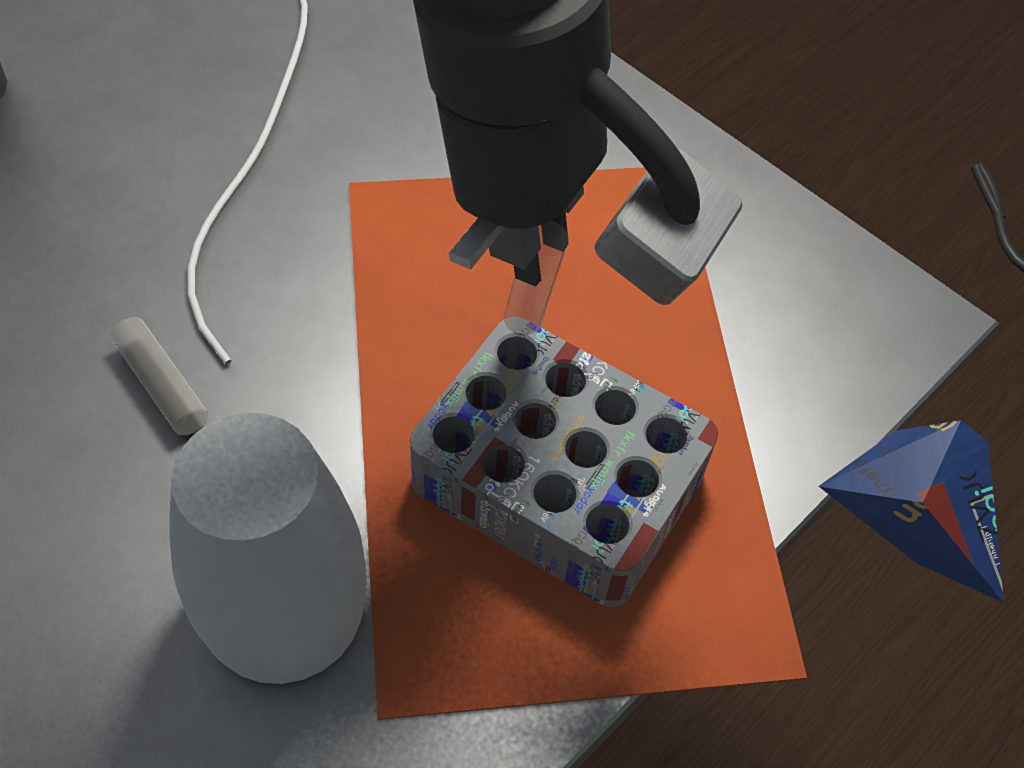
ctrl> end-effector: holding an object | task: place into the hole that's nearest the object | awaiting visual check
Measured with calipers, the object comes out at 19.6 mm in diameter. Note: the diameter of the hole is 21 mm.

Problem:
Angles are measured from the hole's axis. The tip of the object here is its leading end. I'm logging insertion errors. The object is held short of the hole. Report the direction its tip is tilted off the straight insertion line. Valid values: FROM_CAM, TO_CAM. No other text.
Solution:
FROM_CAM
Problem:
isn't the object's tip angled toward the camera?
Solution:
no
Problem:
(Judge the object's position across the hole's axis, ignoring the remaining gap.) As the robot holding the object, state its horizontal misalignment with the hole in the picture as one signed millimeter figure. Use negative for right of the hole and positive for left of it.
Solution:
-1 mm
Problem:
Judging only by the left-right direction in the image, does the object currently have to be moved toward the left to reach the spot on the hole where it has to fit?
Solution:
Yes
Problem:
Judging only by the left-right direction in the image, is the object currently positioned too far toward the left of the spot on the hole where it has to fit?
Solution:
No
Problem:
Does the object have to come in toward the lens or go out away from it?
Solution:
in
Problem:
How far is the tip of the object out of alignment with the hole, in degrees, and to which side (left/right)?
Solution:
6 degrees, left
